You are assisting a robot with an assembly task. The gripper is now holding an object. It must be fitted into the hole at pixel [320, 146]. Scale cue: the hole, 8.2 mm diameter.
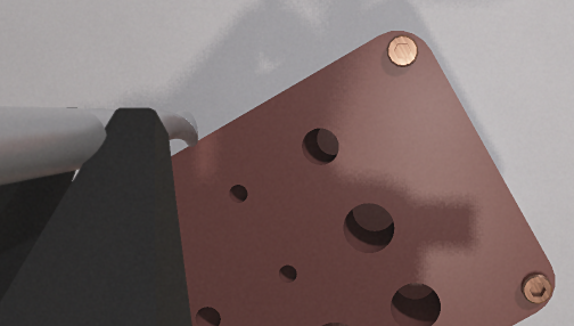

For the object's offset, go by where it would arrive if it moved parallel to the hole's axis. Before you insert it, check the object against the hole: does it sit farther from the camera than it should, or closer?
Farther

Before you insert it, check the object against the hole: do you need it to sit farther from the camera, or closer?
Closer

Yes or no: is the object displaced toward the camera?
No

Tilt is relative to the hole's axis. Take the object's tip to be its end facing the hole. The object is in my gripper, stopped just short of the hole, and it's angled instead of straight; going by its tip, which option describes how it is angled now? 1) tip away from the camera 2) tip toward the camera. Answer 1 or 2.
1

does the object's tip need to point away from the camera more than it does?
no

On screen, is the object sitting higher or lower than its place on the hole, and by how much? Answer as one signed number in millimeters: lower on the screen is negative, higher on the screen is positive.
+11.6 mm
